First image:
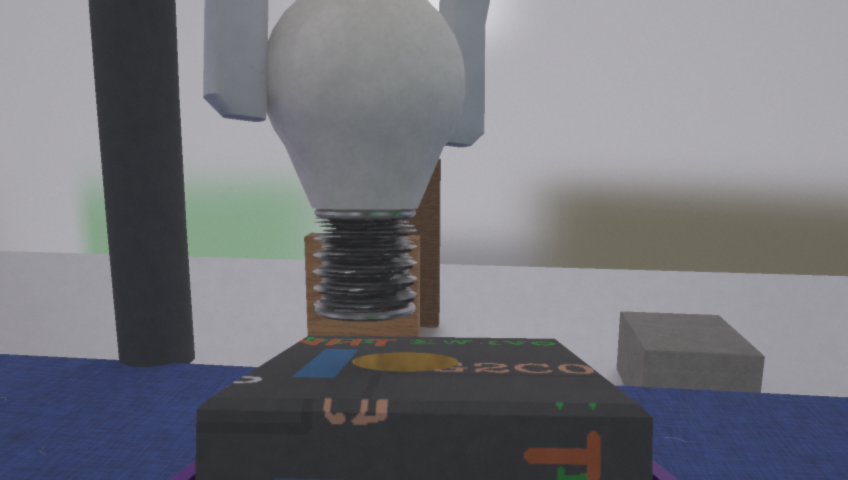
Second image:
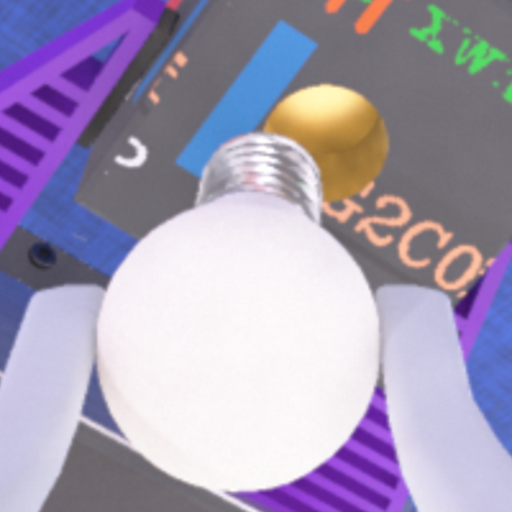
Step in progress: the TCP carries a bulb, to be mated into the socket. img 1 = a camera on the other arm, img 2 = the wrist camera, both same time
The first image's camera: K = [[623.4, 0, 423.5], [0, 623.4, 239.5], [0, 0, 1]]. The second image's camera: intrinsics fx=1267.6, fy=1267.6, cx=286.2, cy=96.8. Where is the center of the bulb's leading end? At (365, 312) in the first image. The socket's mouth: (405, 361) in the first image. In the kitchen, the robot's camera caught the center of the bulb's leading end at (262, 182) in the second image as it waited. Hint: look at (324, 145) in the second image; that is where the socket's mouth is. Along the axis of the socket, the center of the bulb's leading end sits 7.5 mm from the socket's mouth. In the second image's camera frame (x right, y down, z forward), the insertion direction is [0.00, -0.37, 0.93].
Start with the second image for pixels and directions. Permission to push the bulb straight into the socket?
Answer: No. Swing the bulb's tail end 3° right and 4° towards the camera, pivoting on its leading end. Move the bulb 0.0073 m right and 0.0013 m towards the camera. Then guide it straight in.

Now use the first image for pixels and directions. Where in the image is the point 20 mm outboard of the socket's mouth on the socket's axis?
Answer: (407, 221)

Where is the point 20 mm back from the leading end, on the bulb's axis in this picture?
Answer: (365, 162)

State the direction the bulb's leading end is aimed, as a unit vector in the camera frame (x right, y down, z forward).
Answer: [0.00, 1.00, 0.08]

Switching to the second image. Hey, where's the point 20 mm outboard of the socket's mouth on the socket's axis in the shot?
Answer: (330, 221)

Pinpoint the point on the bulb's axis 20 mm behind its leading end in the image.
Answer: (248, 281)

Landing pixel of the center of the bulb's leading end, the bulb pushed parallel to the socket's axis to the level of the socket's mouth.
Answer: (263, 155)

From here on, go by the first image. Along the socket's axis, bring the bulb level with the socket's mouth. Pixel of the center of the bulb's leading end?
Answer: (365, 367)

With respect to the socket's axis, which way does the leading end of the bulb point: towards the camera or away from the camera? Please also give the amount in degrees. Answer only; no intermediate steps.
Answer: 5° away
